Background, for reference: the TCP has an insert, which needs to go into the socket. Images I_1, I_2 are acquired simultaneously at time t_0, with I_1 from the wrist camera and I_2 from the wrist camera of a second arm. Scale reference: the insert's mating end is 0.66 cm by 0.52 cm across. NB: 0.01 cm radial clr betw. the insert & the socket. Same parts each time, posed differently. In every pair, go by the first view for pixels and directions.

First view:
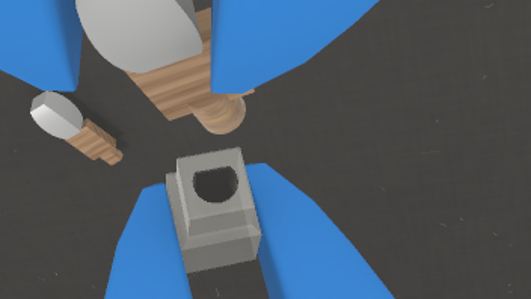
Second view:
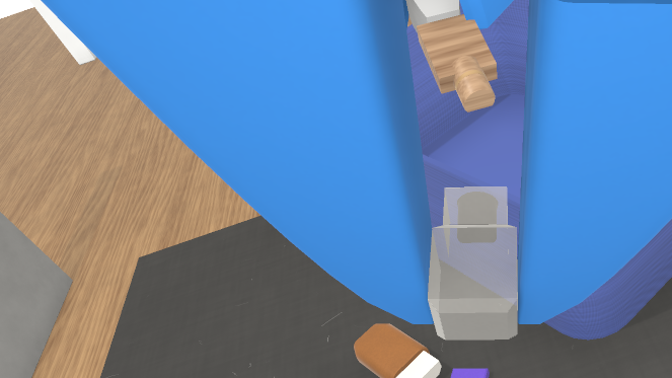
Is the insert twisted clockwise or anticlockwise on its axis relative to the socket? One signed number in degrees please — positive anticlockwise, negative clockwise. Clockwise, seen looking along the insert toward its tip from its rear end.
0
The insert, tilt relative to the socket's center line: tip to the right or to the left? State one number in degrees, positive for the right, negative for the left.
19
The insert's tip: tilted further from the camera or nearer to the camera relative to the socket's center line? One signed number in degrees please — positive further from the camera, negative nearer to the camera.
6
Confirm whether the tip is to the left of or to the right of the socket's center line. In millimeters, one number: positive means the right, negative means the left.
0
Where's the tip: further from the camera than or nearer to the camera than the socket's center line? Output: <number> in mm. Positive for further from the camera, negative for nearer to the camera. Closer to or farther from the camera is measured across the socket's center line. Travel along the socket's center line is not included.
0
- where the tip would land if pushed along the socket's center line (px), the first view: (215, 181)

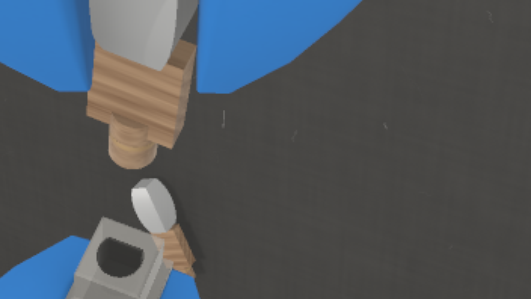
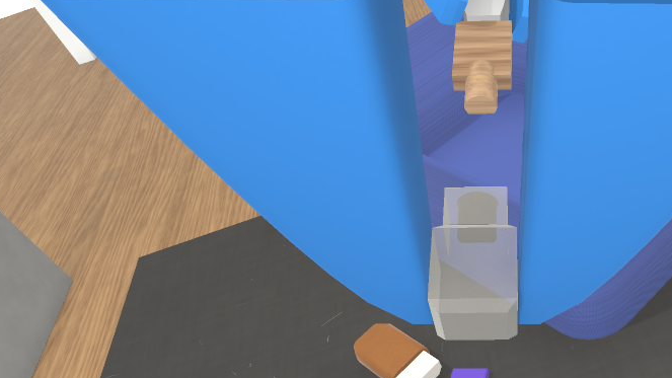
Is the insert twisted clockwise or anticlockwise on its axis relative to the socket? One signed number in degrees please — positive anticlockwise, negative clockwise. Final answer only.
-2
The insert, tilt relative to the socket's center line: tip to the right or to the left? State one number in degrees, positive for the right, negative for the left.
-1
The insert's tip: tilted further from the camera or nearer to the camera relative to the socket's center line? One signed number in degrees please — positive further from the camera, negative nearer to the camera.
0
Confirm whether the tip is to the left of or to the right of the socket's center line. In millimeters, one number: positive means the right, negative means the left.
1
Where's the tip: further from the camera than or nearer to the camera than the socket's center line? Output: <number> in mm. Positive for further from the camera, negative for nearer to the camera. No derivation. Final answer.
3
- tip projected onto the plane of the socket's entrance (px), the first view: (127, 240)

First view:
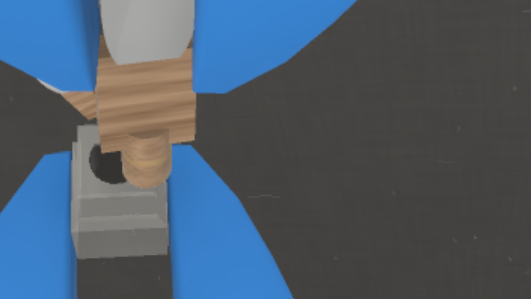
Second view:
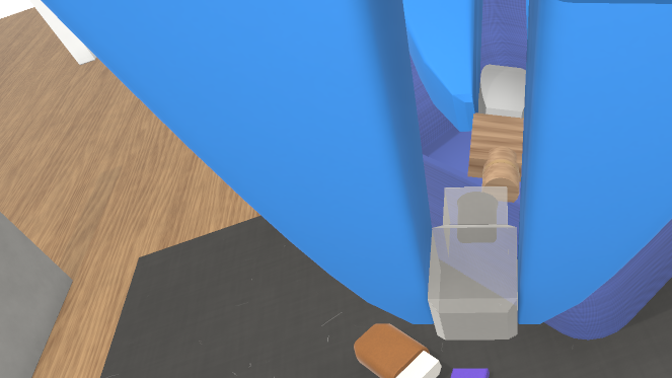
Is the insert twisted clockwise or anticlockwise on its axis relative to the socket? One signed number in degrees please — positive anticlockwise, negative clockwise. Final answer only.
7
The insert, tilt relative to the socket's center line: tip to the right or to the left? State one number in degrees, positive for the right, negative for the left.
-2
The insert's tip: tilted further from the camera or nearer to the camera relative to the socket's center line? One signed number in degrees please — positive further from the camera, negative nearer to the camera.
-18
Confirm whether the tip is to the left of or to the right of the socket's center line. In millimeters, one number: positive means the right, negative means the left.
4
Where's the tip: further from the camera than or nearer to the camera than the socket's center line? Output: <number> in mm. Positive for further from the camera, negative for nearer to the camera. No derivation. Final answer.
-2
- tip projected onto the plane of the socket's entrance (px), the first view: (147, 171)

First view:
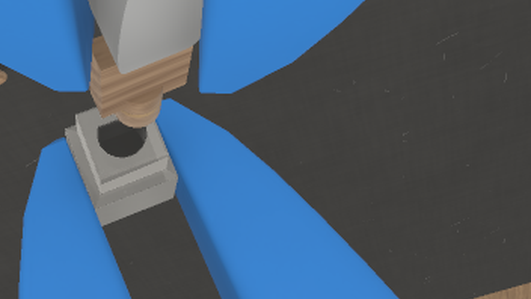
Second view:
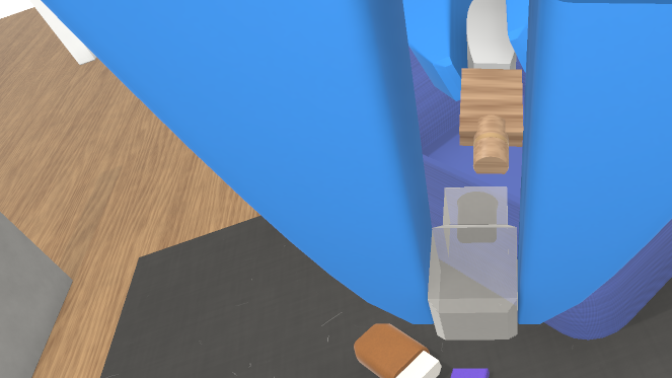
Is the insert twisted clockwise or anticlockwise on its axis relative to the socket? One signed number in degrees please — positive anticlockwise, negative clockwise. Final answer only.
3
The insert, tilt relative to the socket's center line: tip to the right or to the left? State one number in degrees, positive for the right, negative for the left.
0
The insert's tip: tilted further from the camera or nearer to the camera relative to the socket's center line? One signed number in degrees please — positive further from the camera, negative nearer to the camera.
0
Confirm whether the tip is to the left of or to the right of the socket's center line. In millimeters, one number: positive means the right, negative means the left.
2
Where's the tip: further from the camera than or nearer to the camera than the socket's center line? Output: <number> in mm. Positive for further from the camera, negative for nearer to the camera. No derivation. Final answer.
1
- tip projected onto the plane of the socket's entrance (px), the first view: (135, 125)
